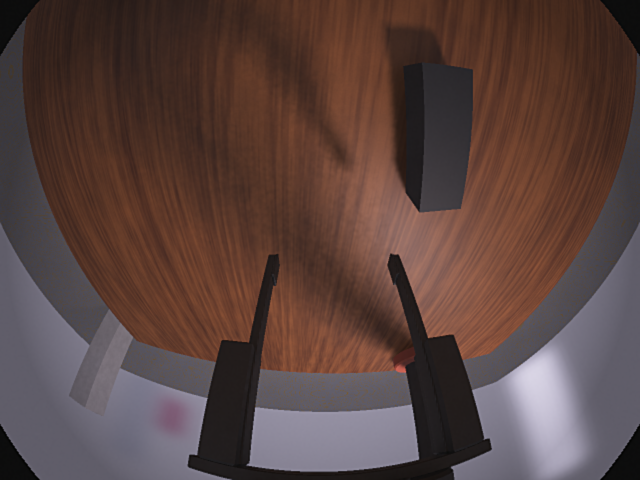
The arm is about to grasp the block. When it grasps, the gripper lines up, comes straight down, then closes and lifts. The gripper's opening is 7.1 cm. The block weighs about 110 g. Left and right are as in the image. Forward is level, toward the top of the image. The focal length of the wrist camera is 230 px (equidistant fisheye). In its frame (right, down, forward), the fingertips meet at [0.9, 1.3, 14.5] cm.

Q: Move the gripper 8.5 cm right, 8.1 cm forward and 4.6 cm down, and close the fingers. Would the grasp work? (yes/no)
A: yes
